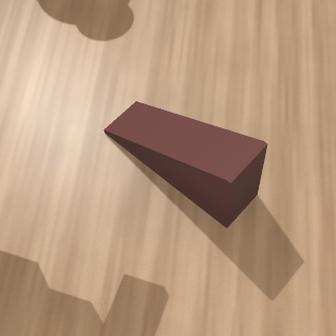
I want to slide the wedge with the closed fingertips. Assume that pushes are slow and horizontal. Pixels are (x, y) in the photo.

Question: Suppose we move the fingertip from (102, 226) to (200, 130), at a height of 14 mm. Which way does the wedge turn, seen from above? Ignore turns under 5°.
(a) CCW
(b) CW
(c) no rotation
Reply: b
